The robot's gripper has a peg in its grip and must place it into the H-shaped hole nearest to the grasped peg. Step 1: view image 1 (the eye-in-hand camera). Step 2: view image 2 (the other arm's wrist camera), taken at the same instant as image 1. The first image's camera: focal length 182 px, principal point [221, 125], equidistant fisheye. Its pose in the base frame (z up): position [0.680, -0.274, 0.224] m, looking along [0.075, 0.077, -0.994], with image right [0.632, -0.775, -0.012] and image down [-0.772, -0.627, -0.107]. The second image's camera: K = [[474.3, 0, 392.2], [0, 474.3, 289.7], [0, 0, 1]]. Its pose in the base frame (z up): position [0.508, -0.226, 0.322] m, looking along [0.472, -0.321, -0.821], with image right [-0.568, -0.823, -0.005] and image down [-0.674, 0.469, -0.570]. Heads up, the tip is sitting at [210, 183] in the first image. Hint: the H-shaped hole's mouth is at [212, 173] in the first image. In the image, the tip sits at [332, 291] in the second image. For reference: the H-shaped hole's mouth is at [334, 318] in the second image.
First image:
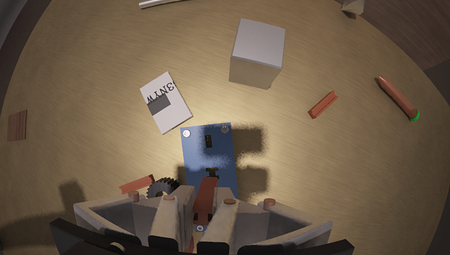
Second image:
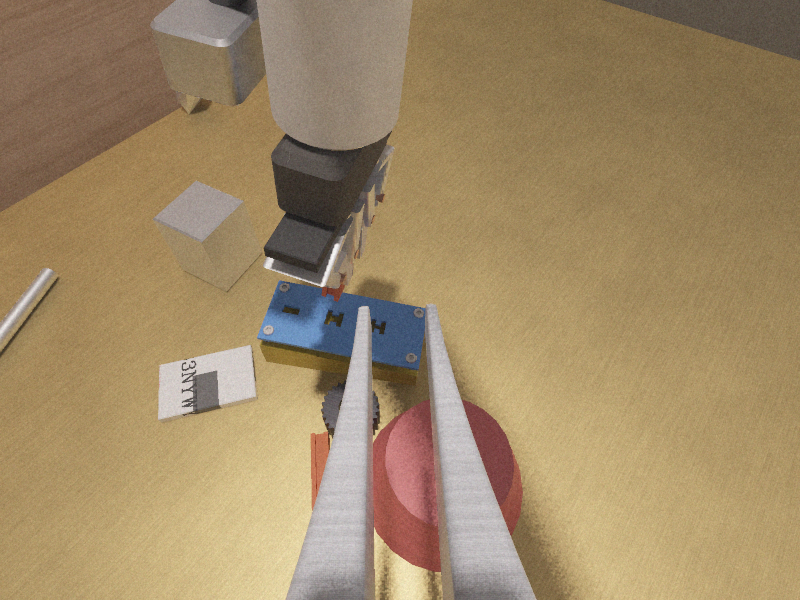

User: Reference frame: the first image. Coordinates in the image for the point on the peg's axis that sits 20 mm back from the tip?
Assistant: [207, 197]
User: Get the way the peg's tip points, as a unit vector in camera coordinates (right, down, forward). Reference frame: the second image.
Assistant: [-0.19, 0.49, 0.85]
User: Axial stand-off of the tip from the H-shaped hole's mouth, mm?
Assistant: 29.4 mm
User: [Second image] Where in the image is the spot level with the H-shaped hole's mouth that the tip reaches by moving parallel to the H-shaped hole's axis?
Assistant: [334, 318]
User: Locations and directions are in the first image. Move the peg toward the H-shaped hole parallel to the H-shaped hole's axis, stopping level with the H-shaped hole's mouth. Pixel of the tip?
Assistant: [212, 173]
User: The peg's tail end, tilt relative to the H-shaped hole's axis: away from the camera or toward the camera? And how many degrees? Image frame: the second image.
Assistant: Unclear from this view: probably between 13 degrees toward and 16 degrees away. A closer look or another angle would help.
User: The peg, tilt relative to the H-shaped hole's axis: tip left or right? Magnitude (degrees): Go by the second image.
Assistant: Can't tell exactly from this view: probably between 30 degrees left and 1 degree left. I'd look again from closer, or from another side.
